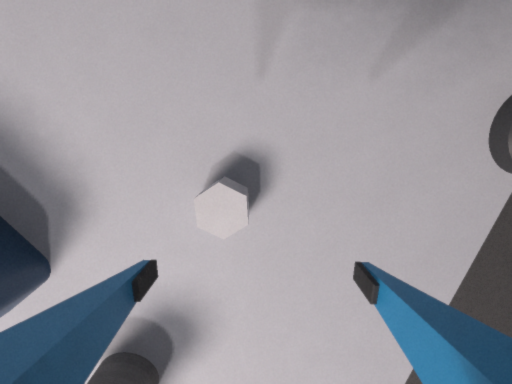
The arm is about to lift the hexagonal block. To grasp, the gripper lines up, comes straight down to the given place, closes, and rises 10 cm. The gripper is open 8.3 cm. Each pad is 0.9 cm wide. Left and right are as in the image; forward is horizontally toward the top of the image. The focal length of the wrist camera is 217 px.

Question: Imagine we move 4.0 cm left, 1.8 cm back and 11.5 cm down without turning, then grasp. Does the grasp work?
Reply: Yes.

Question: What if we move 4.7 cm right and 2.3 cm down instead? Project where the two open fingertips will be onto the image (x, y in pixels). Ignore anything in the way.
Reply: (266, 242) and (424, 244)

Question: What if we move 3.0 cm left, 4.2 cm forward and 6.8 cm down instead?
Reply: (152, 156) and (273, 157)

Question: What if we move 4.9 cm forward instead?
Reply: (144, 149) and (366, 151)

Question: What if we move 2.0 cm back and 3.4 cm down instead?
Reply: (186, 265) and (325, 266)

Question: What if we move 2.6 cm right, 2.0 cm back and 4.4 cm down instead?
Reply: (232, 256) and (361, 258)

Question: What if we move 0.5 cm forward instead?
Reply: (156, 257) and (354, 259)

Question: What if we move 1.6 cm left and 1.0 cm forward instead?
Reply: (116, 245) and (316, 247)
